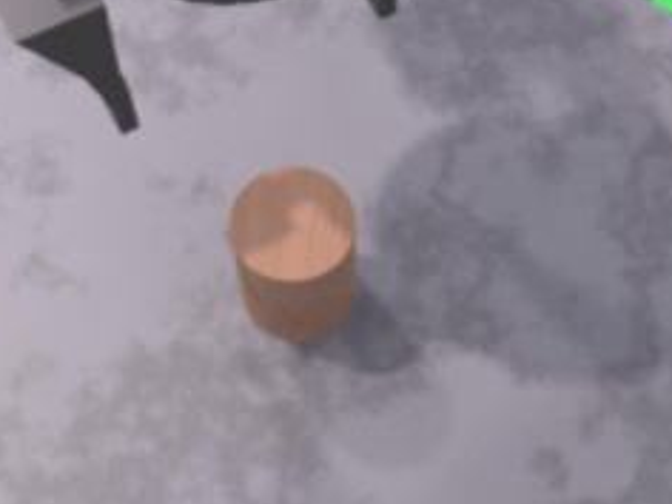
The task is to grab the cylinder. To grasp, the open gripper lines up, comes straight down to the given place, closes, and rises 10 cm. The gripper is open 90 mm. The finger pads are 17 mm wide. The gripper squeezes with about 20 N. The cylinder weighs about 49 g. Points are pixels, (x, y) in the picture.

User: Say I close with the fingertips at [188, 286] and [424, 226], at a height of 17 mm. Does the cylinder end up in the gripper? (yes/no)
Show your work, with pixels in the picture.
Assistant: Way in: clear.
The fingers overlap it by 39 mm from their tips.
Width at the pads: 42 mm
Once gripped, the pads press on it head-on.
Weight: about 49 g
Center of mass: [295, 257], 5 mm horizontally from the middle of where it's gripped
The pads can hold that.
Answer: yes
